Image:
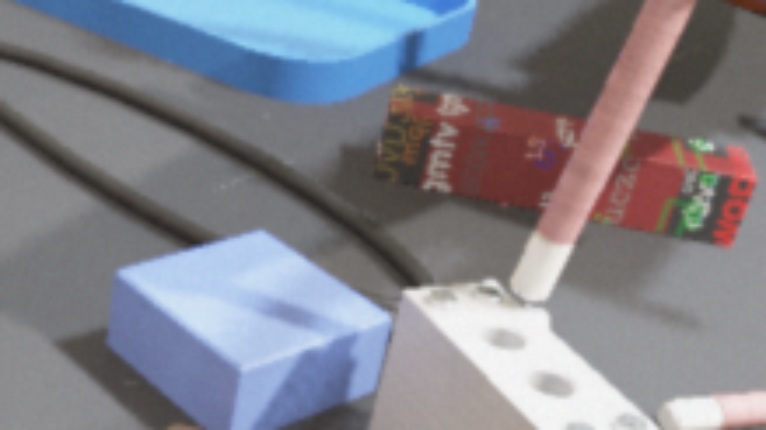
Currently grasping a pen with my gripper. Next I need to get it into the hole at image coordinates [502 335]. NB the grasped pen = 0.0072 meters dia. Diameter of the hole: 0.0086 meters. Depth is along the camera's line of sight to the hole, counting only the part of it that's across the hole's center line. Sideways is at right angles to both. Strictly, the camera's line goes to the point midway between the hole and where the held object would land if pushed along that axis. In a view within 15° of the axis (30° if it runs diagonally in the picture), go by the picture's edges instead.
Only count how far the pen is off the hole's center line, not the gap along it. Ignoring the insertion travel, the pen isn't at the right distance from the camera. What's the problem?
It's too far from the camera.

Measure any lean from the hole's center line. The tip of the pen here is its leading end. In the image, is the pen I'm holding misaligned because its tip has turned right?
No

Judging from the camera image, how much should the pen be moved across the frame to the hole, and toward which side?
2 mm toward the left

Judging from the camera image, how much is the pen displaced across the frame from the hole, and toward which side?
2 mm toward the right

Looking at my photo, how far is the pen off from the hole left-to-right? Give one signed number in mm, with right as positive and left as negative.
+2 mm

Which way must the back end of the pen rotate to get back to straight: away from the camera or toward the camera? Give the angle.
Toward the camera, 4°

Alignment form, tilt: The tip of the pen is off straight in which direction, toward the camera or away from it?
The tip is off straight by 4° toward the camera.
